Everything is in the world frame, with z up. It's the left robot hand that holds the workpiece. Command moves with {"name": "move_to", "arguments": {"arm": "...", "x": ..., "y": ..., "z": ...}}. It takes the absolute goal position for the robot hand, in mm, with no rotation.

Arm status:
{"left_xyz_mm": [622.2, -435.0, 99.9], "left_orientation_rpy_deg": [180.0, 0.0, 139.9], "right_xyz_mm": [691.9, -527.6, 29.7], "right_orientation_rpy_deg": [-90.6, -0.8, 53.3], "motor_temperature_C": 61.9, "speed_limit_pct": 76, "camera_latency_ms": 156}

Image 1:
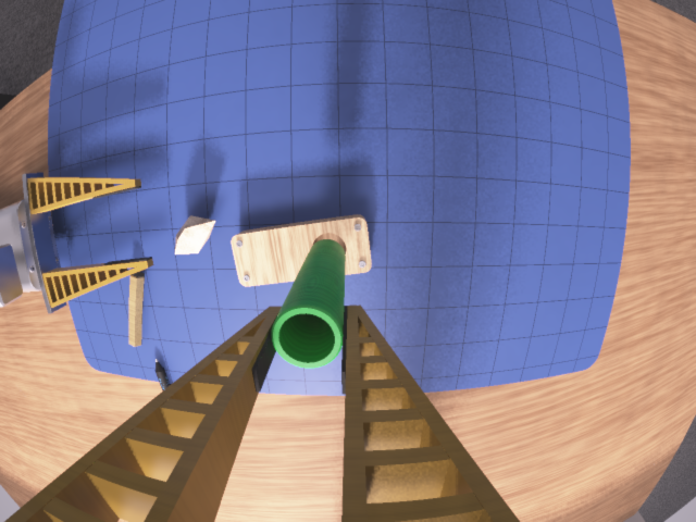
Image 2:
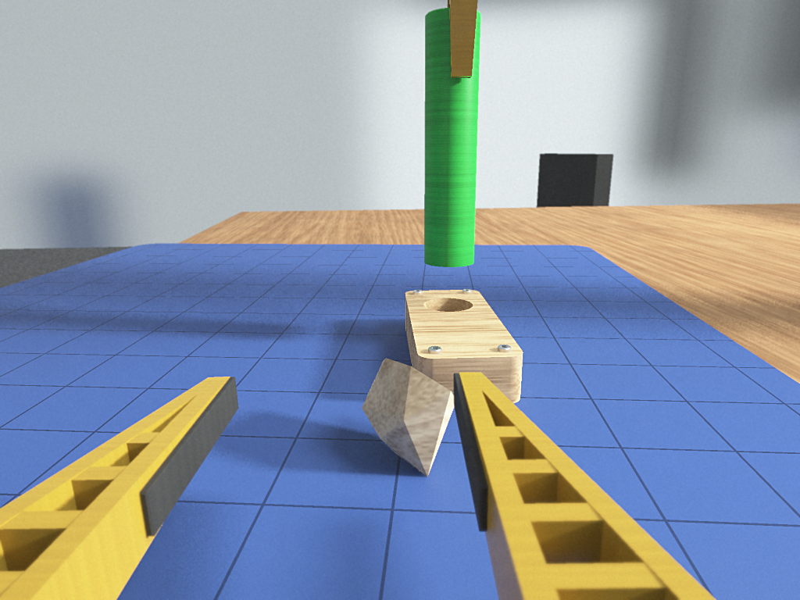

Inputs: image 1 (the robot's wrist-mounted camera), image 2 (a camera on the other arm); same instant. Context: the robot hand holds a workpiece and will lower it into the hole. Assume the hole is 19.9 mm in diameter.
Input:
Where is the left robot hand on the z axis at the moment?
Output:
99.9
